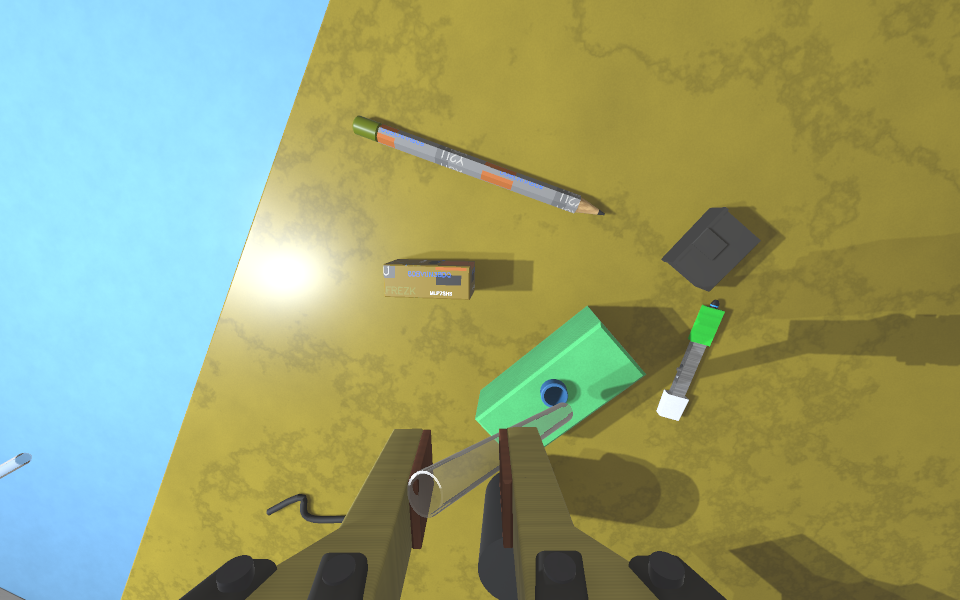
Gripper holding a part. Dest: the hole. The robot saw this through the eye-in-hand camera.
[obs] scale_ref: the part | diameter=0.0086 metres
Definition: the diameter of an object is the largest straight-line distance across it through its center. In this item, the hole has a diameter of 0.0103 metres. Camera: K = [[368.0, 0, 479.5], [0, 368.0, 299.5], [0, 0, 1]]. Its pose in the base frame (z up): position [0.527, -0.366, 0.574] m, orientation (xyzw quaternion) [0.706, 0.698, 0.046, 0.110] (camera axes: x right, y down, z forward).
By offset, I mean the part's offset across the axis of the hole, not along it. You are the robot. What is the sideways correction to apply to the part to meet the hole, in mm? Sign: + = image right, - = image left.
-2 mm

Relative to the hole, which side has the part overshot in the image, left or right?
Right

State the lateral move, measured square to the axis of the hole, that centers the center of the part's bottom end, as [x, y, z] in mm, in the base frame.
[-0.6, -2.4, 0.0]

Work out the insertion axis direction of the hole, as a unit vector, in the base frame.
[0.00, 0.00, -1.00]

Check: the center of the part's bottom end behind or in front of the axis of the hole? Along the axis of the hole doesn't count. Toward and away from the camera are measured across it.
behind

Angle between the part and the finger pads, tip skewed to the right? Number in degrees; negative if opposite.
+26.3

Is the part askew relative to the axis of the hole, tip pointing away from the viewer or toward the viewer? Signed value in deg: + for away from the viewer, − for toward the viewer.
+24.5

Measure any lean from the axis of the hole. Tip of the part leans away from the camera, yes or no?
Yes

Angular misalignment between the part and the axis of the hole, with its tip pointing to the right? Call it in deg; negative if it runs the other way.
+16.9
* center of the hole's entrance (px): [554, 396]
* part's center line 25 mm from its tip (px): [546, 422]
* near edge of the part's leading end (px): [562, 402]
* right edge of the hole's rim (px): [565, 394]
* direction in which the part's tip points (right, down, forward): [0.46, 0.12, 0.88]
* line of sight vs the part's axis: 17.5 degrees
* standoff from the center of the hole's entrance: 0.014 m
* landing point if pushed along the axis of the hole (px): [559, 397]
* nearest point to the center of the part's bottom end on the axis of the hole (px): [558, 411]
